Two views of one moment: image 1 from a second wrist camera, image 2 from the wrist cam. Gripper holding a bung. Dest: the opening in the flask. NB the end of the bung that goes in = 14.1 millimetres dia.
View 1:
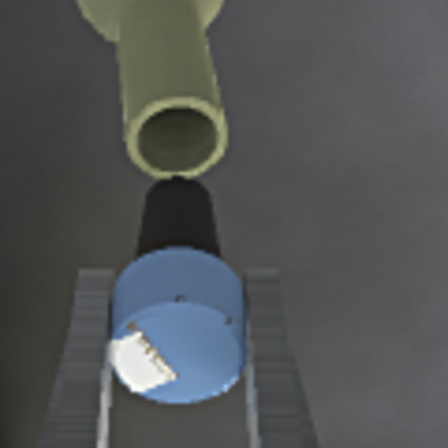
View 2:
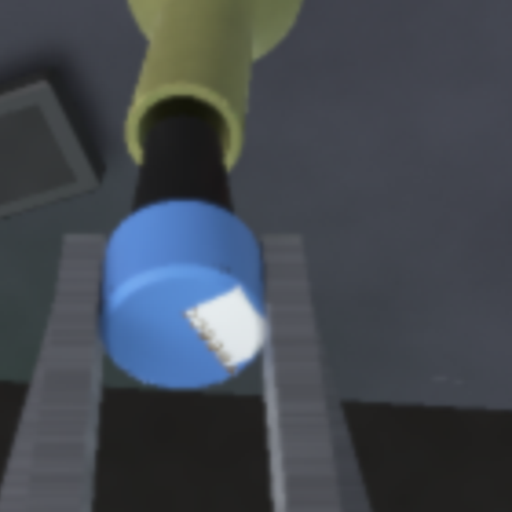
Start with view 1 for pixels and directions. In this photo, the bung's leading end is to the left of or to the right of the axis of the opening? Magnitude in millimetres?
left, 1.6 mm
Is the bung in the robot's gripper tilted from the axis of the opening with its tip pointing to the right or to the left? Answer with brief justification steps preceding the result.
Tip at (178, 203)
30 mm back along its center line: (178, 319)
If it were straight, that would be at (197, 331)
The difference has a component of 17.1 px to the left
At about 6.7 px/mm, that's 17.1 / 6.7 = 2.6 mm
Its tail end leans asin(2.6 / 30) = 5° that way, so its tip points to the right
Final answer: right
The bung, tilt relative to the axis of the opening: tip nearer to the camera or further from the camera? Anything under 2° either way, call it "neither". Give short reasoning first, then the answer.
Tip at (178, 203)
30 mm back along its center line: (178, 319)
If it were straight, that would be at (197, 331)
The difference has a component of 13.3 px nearer to the camera
At about 4.55 px/mm, that's 13.3 / 4.55 = 2.9 mm
Its tail end leans asin(2.9 / 30) = 6° that way, so its tip points further from the camera
Final answer: further
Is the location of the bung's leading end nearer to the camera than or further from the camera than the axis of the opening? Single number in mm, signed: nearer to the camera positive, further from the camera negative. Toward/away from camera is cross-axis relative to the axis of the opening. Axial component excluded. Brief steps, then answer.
View 1: tip at (178, 203), opening at (177, 140)
View 2: tip at (182, 149), opening at (183, 137)
Let g be the gap along the axis, d the offset away from view 1's camera, and s the offset to the right in view 1
s ≈ -1.6 mm
In view 1 it looks 10.8 mm out along the axis: 0.6 g + 0.8 d + 0.01 s = 10.8
In view 2 it looks 1.8 mm out along the axis: 0.49 g - 0.83 d + 0.25 s = 1.8
Solving: g = 12.1 mm, d = 4.5 mm
Final answer: -4.5
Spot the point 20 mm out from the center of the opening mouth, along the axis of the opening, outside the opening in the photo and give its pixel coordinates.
(189, 212)
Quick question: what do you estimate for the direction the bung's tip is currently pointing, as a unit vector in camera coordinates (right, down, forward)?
[0.00, -0.57, 0.82]
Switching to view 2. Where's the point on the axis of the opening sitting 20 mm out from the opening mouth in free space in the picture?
(170, 205)
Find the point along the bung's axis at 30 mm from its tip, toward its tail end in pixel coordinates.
(182, 286)
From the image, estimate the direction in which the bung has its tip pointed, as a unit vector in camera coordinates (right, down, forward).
[0.00, -0.57, 0.82]
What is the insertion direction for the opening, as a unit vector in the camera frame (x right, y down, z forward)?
[0.10, -0.49, 0.87]
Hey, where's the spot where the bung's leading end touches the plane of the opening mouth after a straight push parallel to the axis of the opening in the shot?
(190, 110)
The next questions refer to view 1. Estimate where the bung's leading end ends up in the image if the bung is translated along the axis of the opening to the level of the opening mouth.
(172, 161)
